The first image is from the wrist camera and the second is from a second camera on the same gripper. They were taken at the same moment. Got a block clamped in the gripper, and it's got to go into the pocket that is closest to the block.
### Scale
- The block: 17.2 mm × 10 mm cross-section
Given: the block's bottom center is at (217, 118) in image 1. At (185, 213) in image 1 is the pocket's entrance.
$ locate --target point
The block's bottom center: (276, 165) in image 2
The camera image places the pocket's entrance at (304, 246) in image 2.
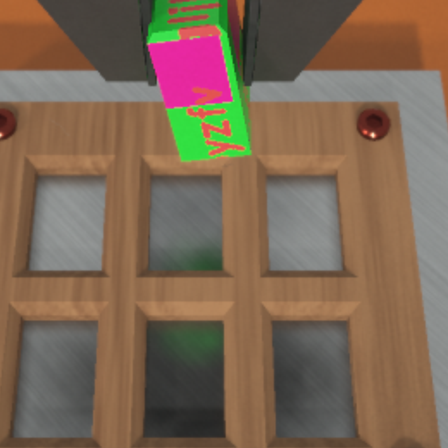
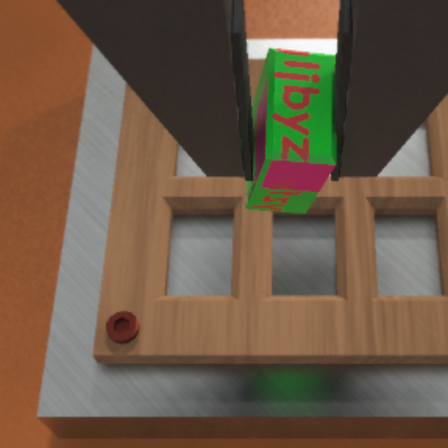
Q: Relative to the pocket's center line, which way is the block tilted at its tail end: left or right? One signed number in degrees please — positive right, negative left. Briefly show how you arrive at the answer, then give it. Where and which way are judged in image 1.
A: Bottom at (217, 118)
20 mm back along its center line: (193, 16)
If it were straight, that would be at (220, 39)
The difference has a component of 26.4 px left
At about 7.63 px/mm, that's 26.4 / 7.63 = 3.5 mm
Its tail end leans asin(3.5 / 20) = 10° that way, so its bottom points right
=> -10
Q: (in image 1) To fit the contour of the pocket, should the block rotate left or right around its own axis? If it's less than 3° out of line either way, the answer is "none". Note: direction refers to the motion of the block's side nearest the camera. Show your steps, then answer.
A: Across its bottom, its midline runs from (190, 121) to (245, 115)
Matched to the pocket, that would run from (190, 121) to (245, 115)
So it's rolled about 0°
=> none
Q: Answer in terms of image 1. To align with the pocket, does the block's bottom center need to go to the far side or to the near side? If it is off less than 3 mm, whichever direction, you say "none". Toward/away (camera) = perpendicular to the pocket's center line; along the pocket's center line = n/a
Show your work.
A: Image 1: bottom at (217, 118), pocket at (185, 213)
Image 2: bottom at (276, 165), pocket at (304, 246)
Let g be the gap along the axis, d the offset away from image 1's camera, and s the offset to the right in image 1
s ≈ 5.2 mm
In image 1 it looks 14.1 mm out along the axis: 0.41 g + 0.91 d - 0.04 s = 14.1
In image 2 it looks 13.8 mm out along the axis: 0.47 g - 0.88 d - 0.03 s = 13.8
Solving: g = 32.1 mm, d = 1.3 mm
=> none
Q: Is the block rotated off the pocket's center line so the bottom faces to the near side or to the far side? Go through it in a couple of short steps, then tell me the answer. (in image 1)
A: If it were straight, the block would be seen about 31° from end-on
It's seen about 44° from end-on
Its tail end leans 44 - 31 = 13° to the far side, so its bottom points to the near side
=> near side
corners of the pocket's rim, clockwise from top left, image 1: (150, 163), (222, 163), (223, 267), (146, 267)
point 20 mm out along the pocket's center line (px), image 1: (183, 162)
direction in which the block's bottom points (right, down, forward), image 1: [0.17, 0.63, 0.75]
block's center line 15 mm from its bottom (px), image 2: (291, 130)
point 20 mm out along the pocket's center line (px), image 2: (305, 196)
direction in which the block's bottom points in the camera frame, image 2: [-0.17, 0.25, 0.95]
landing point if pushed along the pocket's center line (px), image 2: (279, 251)
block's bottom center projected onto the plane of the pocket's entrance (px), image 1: (214, 207)
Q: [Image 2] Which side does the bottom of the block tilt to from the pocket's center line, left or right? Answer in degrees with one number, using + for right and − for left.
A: -10
